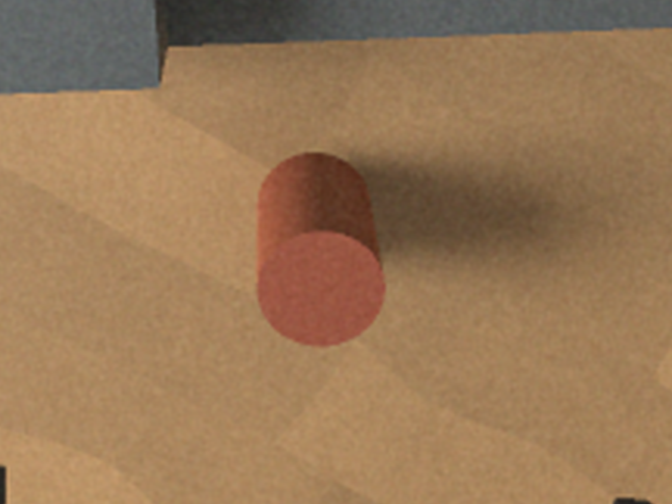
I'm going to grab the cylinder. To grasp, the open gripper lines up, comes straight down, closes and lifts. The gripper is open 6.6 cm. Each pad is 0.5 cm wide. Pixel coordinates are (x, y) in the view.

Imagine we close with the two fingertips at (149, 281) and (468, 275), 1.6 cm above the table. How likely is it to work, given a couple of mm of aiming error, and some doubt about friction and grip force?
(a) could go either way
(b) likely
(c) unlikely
a
